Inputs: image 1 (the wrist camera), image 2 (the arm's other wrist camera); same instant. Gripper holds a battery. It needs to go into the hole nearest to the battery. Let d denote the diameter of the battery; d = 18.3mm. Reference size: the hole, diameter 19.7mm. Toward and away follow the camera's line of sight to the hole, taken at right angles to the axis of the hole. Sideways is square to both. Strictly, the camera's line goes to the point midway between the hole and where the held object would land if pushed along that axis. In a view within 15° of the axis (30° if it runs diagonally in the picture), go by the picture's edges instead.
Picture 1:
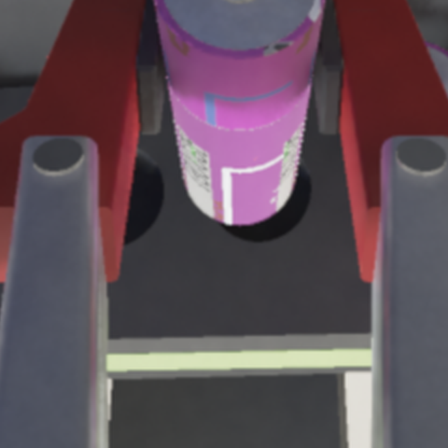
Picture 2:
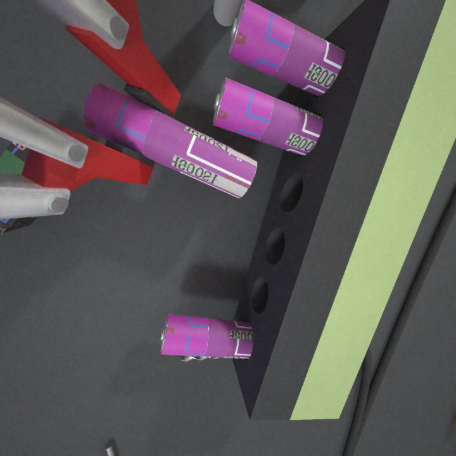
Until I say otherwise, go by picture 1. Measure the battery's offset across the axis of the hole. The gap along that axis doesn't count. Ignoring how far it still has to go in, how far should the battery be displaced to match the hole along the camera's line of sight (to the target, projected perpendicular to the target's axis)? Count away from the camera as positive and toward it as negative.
+3 mm
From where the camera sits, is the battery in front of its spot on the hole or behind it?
in front
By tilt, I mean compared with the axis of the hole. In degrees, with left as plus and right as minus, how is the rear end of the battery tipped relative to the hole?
-9°
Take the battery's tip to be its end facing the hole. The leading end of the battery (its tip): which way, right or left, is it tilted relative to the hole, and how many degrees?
Left, 9°
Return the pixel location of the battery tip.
x=239, y=168
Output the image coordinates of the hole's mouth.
x=259, y=188
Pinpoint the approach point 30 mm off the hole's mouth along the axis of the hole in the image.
x=233, y=139
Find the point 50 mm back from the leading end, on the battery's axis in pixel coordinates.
x=239, y=38
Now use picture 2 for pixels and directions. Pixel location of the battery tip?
x=247, y=180
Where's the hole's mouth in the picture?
x=290, y=193
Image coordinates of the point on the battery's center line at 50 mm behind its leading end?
x=136, y=127
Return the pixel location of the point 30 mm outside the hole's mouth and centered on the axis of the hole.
x=234, y=177
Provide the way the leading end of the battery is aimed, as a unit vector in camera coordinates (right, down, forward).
[0.90, 0.36, 0.25]
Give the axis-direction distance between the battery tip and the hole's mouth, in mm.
25 mm
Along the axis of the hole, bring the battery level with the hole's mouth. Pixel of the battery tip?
x=294, y=193
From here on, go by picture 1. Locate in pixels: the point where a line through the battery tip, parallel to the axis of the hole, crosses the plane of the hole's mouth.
x=260, y=205
